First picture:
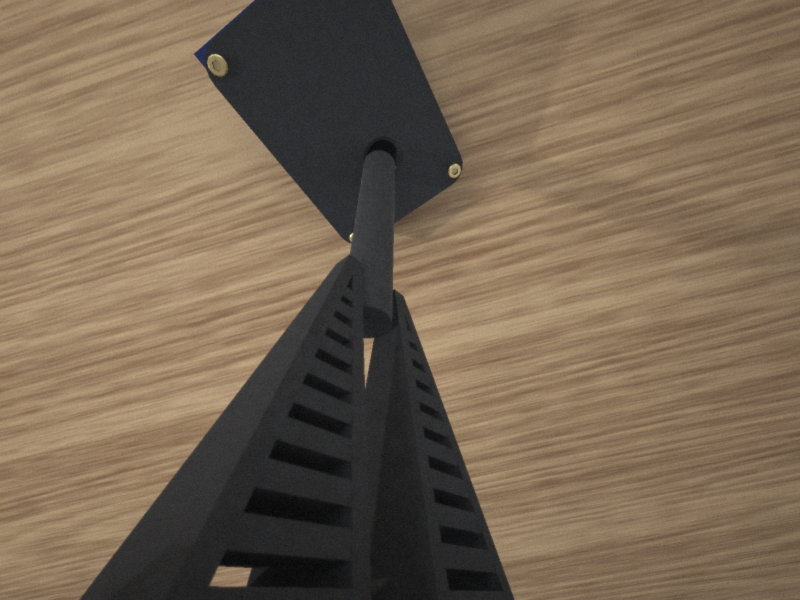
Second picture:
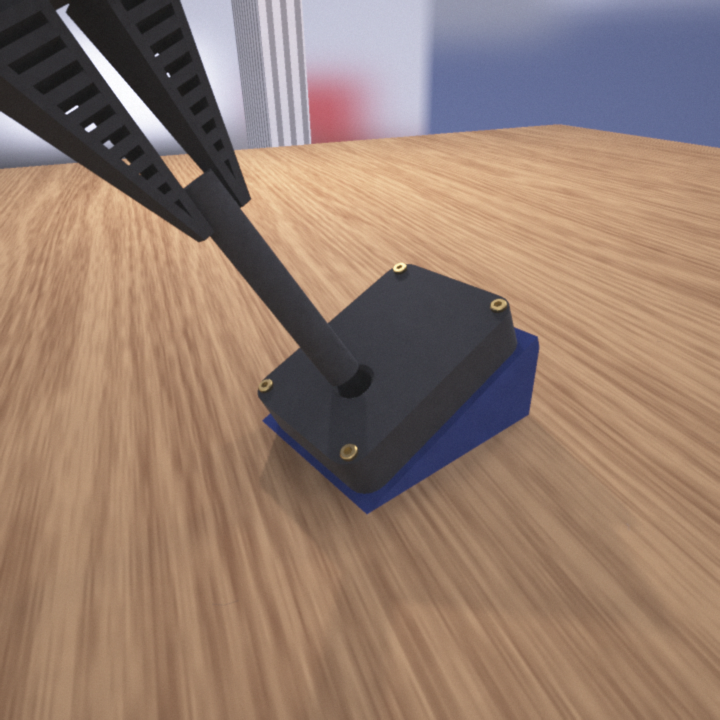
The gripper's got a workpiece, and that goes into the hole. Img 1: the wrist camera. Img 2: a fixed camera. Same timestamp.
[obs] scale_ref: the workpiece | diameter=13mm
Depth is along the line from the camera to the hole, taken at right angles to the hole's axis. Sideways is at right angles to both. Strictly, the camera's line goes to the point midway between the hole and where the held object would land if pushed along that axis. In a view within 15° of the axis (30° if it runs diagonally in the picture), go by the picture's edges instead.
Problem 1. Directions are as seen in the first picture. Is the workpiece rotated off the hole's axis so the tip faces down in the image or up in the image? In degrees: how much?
up, 11 deg
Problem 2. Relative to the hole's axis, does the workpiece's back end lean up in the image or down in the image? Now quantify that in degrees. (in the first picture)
down, 11 deg
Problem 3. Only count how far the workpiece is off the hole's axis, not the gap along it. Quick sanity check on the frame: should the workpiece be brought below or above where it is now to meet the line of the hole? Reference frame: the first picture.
Above
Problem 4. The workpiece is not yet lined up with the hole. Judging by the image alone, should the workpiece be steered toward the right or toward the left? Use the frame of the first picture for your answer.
Toward the right
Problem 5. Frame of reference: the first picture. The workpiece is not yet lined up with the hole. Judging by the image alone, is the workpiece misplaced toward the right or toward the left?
Toward the left
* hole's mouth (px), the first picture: (383, 158)
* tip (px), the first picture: (379, 166)
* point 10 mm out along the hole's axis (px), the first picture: (387, 164)
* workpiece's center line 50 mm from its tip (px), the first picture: (372, 241)
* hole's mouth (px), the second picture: (352, 381)
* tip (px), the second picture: (343, 373)
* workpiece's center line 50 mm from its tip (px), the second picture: (260, 266)
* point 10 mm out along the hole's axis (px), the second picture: (343, 363)
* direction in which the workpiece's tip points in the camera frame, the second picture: [0.53, 0.71, 0.47]
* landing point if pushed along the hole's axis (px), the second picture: (346, 379)
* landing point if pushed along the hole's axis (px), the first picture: (378, 163)
